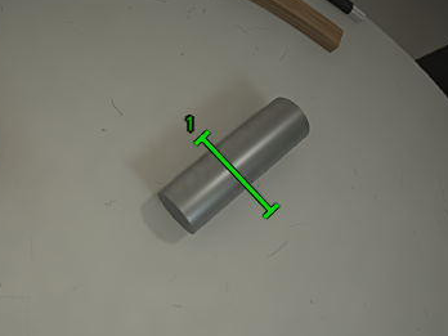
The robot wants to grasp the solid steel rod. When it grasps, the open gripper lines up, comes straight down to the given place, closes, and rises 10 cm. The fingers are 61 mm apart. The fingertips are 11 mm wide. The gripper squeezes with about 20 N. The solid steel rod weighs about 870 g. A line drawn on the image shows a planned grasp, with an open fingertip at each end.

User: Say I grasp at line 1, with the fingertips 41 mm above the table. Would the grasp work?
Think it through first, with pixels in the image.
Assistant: Open fingertips: [202, 137] and [271, 211]
Way in: clear.
Between the pads: nothing. They close 6 mm short of it.
Answer: No
